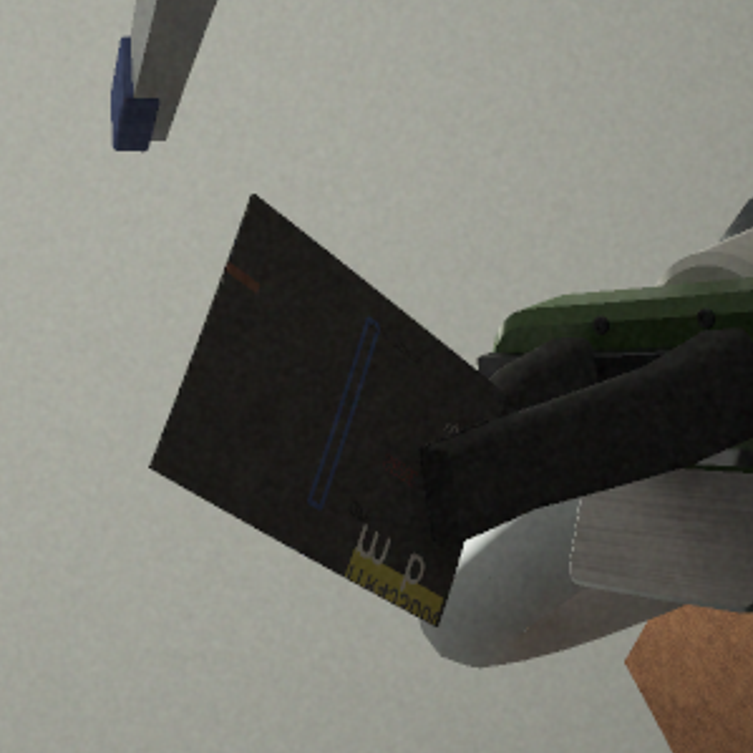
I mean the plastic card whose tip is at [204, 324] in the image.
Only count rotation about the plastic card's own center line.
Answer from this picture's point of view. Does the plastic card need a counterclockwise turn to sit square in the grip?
no

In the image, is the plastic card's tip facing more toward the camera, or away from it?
toward

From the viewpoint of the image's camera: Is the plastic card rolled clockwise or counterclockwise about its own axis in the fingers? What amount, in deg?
6° counterclockwise
